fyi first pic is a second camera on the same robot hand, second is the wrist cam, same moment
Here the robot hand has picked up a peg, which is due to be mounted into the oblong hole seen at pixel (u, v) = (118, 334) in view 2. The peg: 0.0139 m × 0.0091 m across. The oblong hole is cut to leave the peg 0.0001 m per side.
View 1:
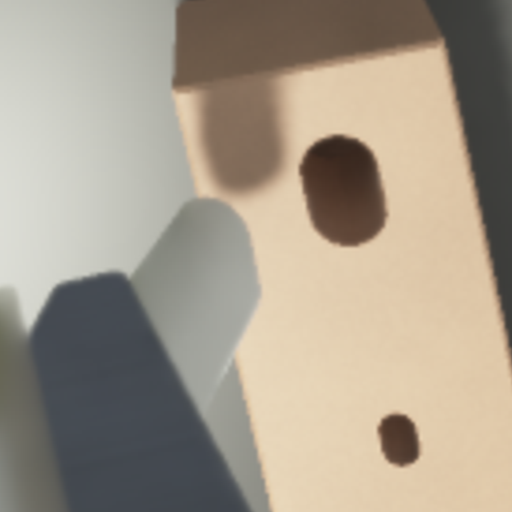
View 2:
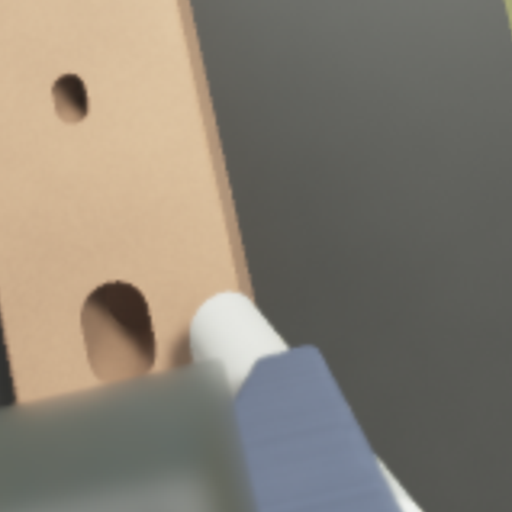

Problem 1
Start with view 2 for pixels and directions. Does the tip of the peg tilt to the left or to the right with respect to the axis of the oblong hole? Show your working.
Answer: Tip at x=225, y=344
10 mm back along its center line: x=253, y=384
If it were straight, that would be at x=224, y=382
The difference has a component of 29.8 px to the right
At about 8.44 px/mm, that's 29.8 / 8.44 = 3.5 mm
Its back end leans asin(3.5 / 10) = 20° that way, so its tip points to the left
Final answer: Left
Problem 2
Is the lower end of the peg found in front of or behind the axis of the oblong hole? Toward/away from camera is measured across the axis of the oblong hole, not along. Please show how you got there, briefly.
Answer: View 2: tip at x=225, y=344, oblong hole at x=118, y=334
View 1: tip at x=219, y=256, oblong hole at x=343, y=191
Let g be the gap along the axis, d the offset away from view 2's camera, and s the offset to the right in view 2
s ≈ 14.2 mm
In view 2 it looks -2.0 mm out along the axis: 0.4 g + 0.91 d - 0.11 s = -2.0
In view 1 it looks 4.3 mm out along the axis: 0.54 g - 0.78 d - 0.32 s = 4.3
Solving: g = 9.6 mm, d = -4.7 mm
Final answer: In front
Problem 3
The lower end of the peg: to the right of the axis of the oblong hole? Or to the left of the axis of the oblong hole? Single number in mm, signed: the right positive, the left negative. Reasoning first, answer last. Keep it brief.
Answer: Tip at x=225, y=344, oblong hole at x=118, y=334
Gap along the axis ≈ 9.6 mm
Pushed straight in, it lands at x=226, y=312
Its miss has a component of 103.1 px to the right
Scale that way ≈ 7.25 px/mm
Offset = 103.1 / 7.25 = 14.2 mm
Final answer: 14.2
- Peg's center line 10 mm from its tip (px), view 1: x=187, y=308
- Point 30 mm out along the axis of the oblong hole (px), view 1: x=387, y=388
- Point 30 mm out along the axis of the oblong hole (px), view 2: x=80, y=461
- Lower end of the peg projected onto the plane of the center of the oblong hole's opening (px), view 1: x=218, y=203
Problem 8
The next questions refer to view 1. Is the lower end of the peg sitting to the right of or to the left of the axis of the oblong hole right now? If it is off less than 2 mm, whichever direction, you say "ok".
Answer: Left
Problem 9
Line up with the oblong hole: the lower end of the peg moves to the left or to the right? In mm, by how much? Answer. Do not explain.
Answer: 15.0 mm right
